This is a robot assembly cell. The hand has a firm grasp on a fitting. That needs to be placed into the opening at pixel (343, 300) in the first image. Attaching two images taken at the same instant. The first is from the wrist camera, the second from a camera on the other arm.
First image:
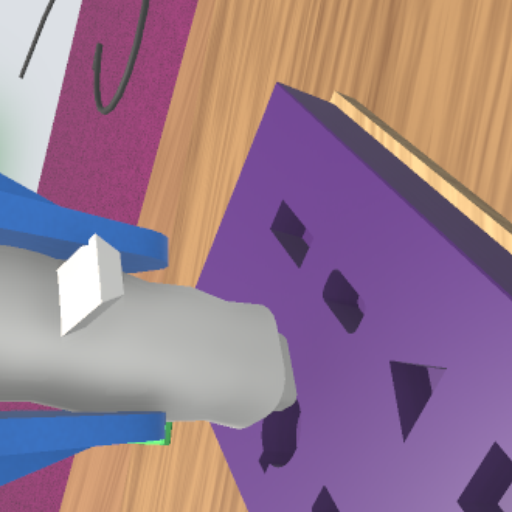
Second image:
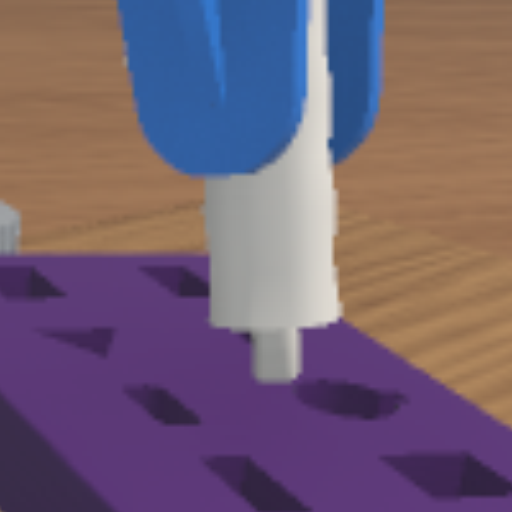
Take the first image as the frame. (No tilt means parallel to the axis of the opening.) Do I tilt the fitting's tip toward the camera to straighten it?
Yes.
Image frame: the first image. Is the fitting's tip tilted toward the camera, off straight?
No.
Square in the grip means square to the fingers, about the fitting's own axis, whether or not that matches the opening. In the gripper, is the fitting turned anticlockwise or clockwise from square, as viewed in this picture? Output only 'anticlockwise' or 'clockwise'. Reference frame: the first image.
anticlockwise
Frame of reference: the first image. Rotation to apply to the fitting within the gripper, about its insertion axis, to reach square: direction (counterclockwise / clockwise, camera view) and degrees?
clockwise, 22.5°
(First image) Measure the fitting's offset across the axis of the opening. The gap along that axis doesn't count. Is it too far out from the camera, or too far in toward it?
Too far out from the camera, 7.2 mm.
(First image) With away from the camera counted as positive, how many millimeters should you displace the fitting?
-7.2 mm
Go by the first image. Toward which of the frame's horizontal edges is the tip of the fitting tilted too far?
Toward the bottom edge
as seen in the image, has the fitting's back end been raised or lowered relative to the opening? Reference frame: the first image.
it's been raised.
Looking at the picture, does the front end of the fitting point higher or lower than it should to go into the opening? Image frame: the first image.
lower
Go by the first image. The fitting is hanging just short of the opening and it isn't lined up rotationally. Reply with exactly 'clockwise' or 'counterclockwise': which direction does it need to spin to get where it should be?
counterclockwise
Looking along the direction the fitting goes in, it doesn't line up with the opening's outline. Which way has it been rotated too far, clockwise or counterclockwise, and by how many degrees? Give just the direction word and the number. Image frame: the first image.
clockwise 30.2
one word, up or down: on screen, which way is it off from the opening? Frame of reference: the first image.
down
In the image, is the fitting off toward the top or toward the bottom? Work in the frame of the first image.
Bottom
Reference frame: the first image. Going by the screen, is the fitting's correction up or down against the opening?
The correction is up on the screen.
